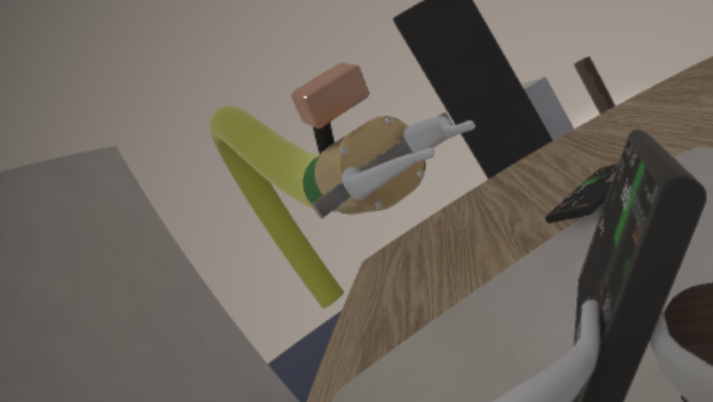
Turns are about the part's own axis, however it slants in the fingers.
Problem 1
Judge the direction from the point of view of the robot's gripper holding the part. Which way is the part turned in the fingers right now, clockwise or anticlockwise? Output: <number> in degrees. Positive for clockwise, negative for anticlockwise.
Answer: 19
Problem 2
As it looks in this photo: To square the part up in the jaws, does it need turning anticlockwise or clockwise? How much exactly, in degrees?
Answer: anticlockwise, 19 deg
